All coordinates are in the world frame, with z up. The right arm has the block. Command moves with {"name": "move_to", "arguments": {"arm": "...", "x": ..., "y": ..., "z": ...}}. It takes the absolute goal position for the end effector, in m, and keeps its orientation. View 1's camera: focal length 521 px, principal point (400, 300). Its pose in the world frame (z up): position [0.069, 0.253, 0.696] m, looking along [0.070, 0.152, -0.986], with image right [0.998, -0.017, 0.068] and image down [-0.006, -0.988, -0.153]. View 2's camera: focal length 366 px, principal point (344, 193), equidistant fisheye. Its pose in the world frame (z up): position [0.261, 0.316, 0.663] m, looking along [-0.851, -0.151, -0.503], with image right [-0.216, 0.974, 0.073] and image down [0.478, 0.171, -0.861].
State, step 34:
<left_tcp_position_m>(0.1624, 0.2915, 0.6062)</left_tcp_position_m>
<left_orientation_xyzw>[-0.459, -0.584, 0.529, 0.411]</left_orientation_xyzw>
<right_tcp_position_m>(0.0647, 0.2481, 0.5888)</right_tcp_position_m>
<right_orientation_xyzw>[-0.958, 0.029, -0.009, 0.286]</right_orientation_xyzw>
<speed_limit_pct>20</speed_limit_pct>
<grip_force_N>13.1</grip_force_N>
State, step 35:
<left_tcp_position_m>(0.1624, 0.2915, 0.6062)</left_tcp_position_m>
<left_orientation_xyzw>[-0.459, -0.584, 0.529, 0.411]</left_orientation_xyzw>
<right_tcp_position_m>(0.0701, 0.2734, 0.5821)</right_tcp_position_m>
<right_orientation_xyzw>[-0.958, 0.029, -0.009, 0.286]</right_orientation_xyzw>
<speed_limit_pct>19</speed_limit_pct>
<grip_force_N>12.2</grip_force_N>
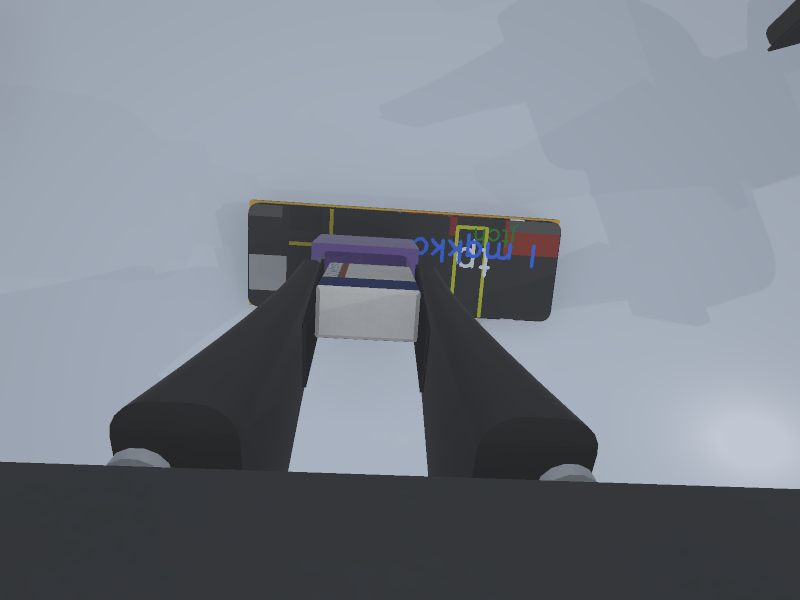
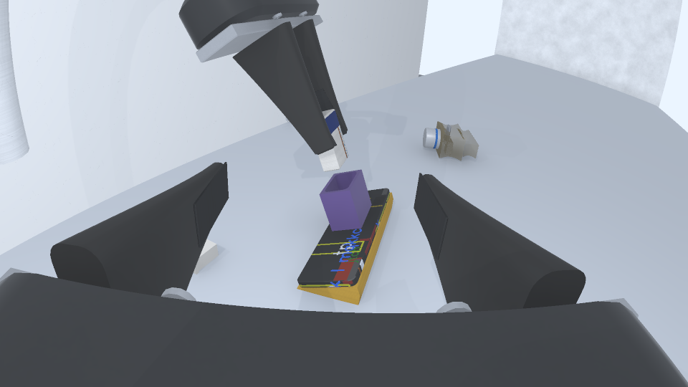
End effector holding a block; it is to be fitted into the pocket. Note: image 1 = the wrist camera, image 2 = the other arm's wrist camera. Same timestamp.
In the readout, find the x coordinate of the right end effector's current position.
0.0701
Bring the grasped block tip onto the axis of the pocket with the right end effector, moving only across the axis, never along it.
{"name": "move_to", "arguments": {"arm": "right", "x": 0.0686, "y": 0.2723, "z": 0.5816}}
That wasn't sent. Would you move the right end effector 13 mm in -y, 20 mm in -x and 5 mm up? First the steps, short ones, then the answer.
Now at (0.0701, 0.2734, 0.5821)
Move by (-0.0200, -0.0130, 0.0050)
x: 0.0701 - 0.0200 = 0.0501
y: 0.2734 - 0.0130 = 0.2604
z: 0.5821 + 0.0050 = 0.5871
Final answer: {"name": "move_to", "arguments": {"arm": "right", "x": 0.0501, "y": 0.2604, "z": 0.5871}}
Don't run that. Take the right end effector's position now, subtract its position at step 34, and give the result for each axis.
(0.0054, 0.0253, -0.0067)
